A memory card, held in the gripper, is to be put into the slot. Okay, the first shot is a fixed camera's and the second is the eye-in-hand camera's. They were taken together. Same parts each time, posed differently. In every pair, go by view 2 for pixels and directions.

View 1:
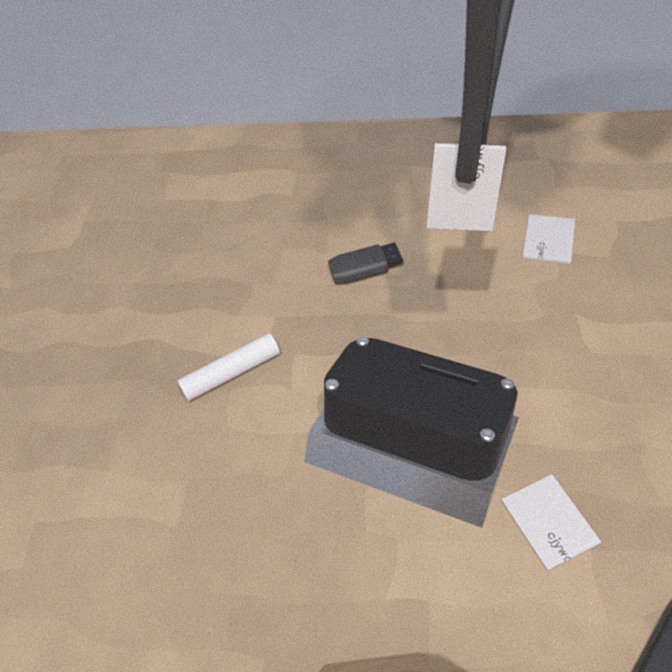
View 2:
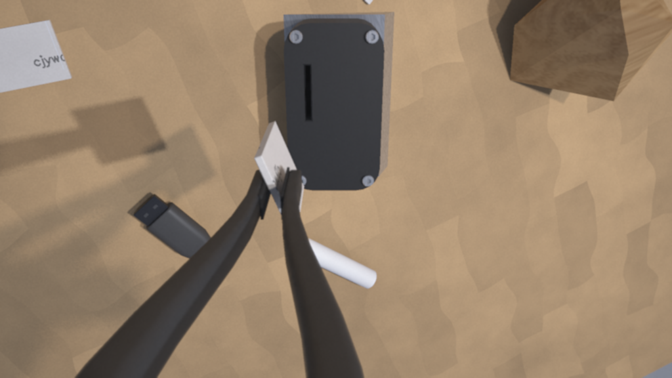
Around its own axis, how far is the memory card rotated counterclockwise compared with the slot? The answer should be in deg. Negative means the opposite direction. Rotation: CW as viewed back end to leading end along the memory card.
20.8
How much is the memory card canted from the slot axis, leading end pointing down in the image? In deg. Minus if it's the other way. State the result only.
0.0
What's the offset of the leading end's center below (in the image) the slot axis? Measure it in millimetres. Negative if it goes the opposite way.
4.6
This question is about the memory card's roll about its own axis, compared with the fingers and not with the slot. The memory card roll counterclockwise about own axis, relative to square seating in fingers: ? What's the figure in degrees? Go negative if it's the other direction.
20.8
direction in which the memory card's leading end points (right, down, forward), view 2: [0.00, -0.40, 0.92]

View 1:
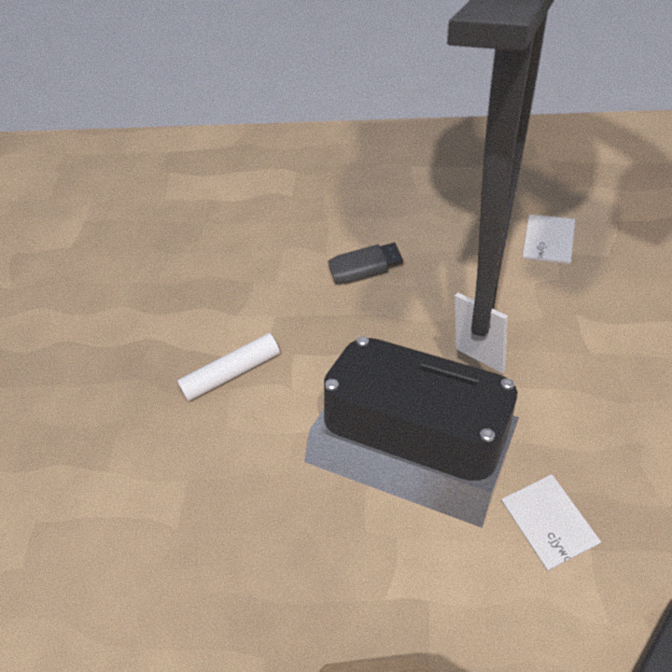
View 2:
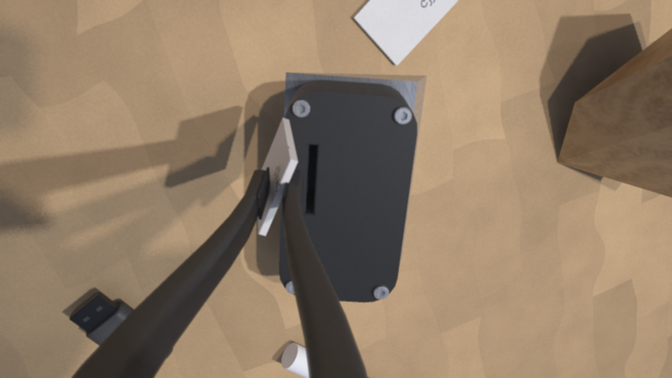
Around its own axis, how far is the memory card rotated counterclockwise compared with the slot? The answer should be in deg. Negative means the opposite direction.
-19.5
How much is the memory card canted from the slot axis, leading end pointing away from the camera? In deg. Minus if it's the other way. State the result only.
-3.4
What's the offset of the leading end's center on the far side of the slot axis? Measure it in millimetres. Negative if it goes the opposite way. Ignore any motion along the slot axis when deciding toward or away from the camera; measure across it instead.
-7.5
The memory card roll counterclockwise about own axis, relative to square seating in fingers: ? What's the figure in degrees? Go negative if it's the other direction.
-24.0
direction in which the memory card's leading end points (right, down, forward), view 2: [-0.15, -0.46, 0.87]

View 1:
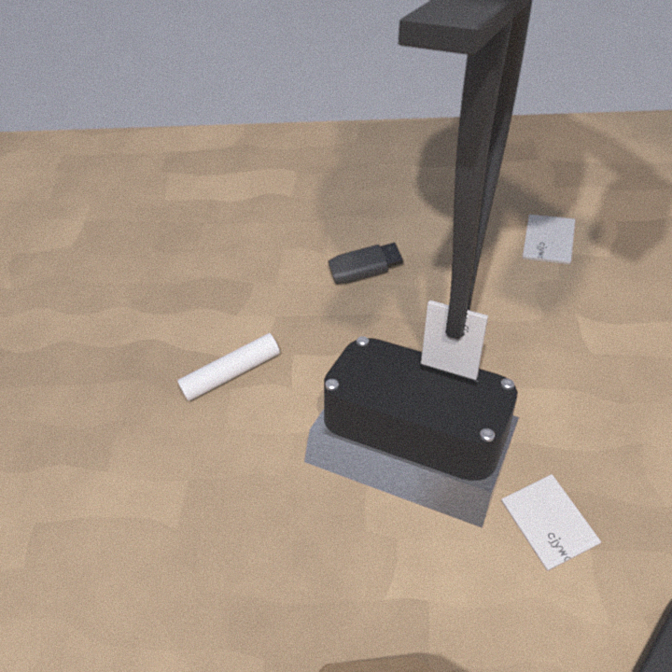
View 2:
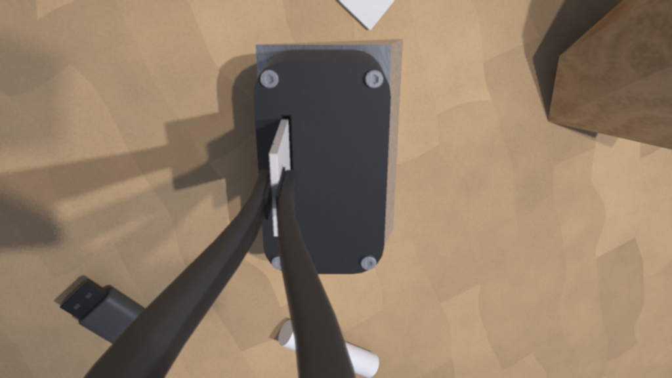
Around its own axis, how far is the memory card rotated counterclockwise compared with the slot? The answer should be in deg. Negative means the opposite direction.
0.0
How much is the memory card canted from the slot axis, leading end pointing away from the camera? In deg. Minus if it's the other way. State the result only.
0.0
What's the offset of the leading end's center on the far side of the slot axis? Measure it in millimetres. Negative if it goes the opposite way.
0.0
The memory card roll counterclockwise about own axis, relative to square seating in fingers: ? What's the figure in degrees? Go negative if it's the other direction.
0.0
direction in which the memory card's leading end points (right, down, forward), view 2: [0.00, -0.40, 0.92]
